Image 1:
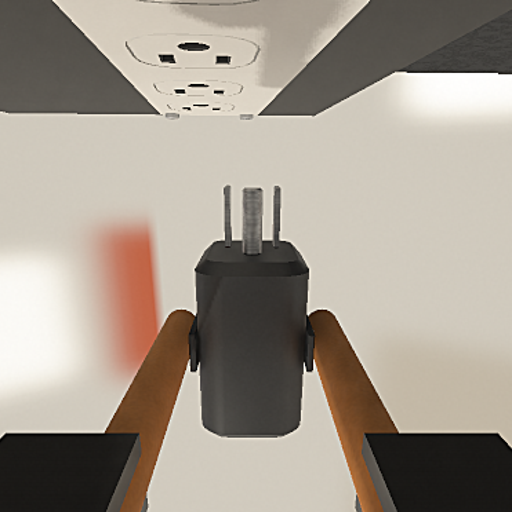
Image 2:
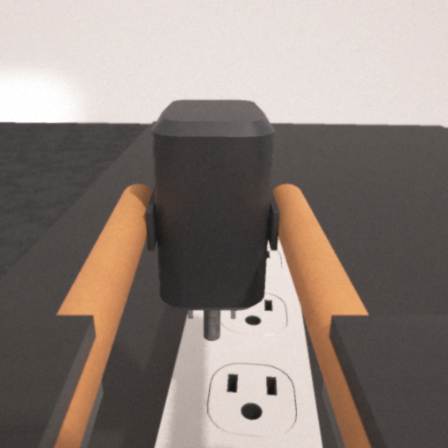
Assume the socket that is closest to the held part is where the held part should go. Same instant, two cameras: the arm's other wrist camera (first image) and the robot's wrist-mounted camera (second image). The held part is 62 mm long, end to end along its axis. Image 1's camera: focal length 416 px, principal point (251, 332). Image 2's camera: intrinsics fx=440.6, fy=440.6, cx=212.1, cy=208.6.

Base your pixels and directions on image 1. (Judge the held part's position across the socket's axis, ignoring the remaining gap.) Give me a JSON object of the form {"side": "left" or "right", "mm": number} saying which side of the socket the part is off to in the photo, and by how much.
{"side": "right", "mm": 12.6}
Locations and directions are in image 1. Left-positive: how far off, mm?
-12.6 mm
